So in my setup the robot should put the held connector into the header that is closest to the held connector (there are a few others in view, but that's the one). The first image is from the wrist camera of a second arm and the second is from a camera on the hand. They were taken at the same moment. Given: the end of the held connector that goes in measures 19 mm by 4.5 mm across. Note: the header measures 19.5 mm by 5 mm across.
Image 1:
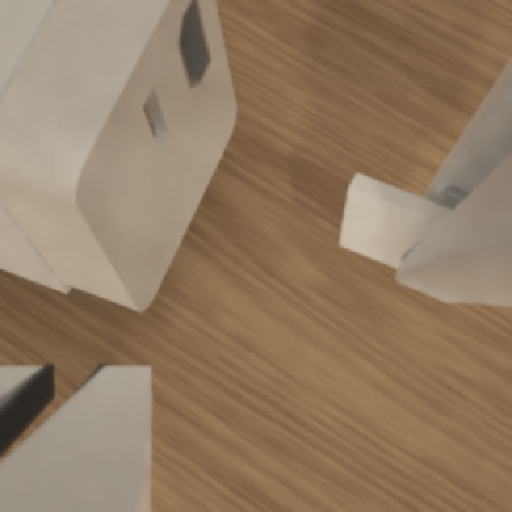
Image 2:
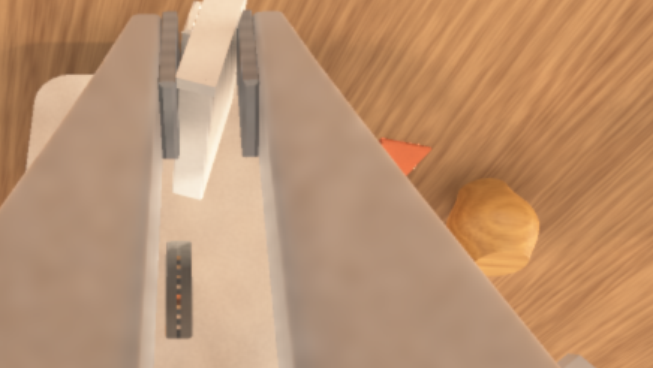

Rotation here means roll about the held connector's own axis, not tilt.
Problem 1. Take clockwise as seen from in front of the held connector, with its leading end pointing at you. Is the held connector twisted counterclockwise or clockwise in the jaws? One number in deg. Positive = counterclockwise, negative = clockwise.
16
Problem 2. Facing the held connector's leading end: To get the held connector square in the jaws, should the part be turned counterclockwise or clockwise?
clockwise
